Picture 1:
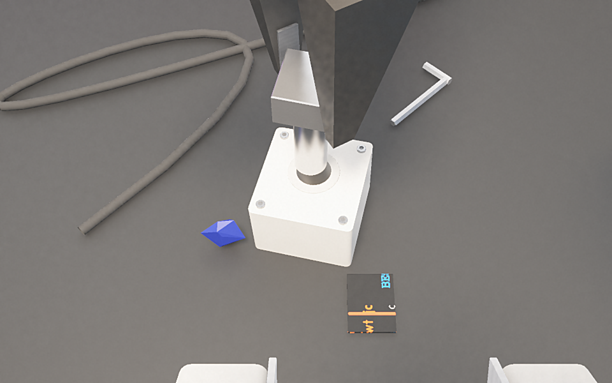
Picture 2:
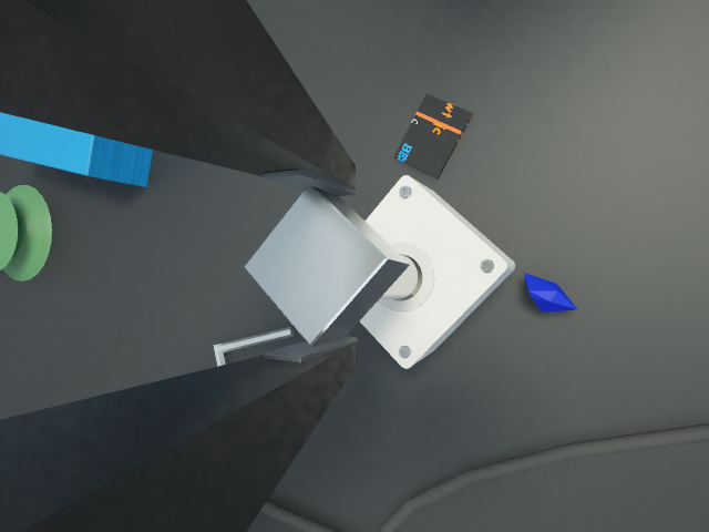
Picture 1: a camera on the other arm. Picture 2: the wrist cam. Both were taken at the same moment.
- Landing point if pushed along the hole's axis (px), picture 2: [404, 276]
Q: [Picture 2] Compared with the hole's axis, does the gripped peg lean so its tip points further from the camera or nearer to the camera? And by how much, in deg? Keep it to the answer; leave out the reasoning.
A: 0 degrees
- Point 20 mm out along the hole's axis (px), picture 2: [381, 278]
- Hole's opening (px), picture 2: [399, 277]
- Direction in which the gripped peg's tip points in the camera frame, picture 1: [0.00, 0.51, 0.86]
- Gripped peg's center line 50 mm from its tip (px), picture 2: [338, 267]
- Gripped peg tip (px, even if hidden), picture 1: [310, 163]
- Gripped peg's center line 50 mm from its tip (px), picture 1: [311, 100]
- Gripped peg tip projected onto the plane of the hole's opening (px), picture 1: [310, 172]
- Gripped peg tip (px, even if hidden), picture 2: [397, 277]
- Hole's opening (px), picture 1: [313, 170]
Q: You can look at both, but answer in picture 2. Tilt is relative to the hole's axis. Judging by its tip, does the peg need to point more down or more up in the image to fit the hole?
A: up
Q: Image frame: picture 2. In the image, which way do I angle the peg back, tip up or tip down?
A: Tip up
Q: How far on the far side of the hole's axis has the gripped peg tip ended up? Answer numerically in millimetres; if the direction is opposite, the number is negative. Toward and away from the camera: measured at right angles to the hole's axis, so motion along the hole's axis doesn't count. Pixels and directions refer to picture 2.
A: -1.9
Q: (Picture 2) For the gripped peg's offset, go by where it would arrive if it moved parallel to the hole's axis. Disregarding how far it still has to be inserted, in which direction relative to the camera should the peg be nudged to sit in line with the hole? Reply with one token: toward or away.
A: away
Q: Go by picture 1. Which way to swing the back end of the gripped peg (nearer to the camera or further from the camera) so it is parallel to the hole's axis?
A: Further
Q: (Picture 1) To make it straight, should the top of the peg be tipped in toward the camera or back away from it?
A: It should be tipped 4 degrees back away from the camera.
